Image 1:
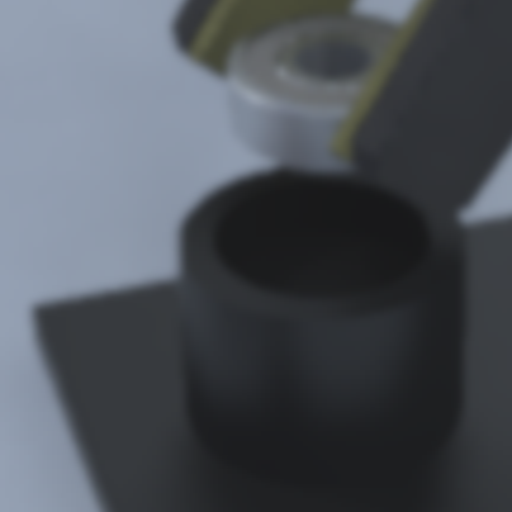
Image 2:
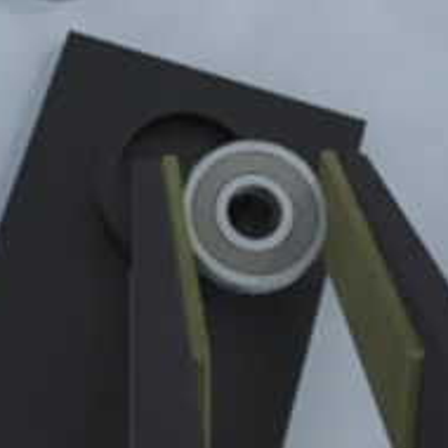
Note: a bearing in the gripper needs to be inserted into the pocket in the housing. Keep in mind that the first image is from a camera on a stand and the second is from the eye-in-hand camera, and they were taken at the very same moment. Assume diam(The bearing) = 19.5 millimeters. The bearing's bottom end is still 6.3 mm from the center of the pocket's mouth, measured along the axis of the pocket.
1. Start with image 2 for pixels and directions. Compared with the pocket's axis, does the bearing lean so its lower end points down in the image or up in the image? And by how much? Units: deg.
0.0°

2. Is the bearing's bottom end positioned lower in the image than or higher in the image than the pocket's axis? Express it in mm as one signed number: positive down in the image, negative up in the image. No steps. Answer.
7

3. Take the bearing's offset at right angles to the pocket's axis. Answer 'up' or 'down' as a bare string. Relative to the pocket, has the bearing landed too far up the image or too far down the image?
down
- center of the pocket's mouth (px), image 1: (321, 236)
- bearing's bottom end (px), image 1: (334, 115)
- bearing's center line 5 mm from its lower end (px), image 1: (333, 68)
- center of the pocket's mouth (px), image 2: (186, 177)
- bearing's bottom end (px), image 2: (249, 220)
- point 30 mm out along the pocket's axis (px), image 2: (202, 122)
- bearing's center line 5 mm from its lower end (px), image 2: (253, 213)
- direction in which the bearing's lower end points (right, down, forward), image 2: [0.05, 0.35, 0.93]
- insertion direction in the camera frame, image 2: [0.05, 0.35, 0.93]
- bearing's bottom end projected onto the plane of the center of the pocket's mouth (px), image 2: (243, 228)
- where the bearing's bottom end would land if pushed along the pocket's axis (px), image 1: (335, 174)
